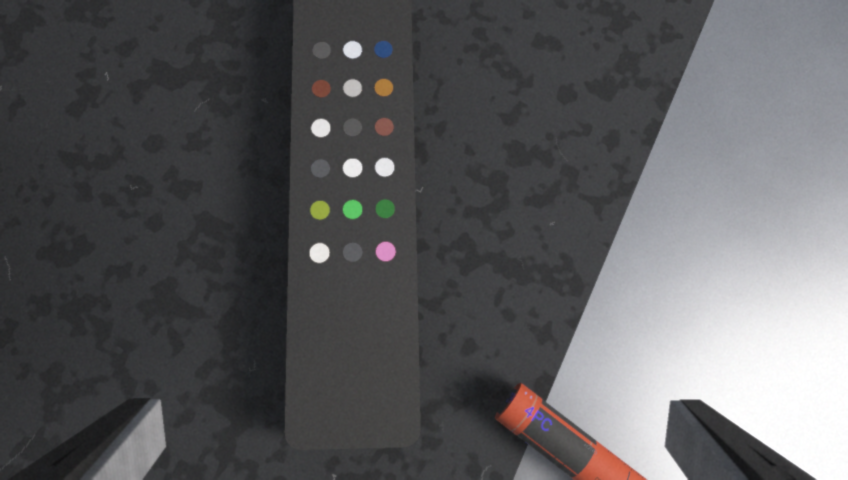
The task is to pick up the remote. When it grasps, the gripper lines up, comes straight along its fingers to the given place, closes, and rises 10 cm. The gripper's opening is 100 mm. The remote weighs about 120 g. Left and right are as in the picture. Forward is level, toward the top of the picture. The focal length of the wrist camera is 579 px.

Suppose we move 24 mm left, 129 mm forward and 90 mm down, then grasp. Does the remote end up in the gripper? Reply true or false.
true

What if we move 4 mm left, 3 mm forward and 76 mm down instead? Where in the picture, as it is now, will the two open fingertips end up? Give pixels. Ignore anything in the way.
(251, 384) and (555, 384)

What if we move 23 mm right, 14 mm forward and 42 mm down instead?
(316, 350) and (678, 351)

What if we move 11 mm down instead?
(185, 416) and (644, 416)

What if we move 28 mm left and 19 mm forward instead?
(32, 327) and (522, 328)

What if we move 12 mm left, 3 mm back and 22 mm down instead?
(150, 423) and (575, 423)

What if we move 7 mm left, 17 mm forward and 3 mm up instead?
(127, 334) and (629, 335)
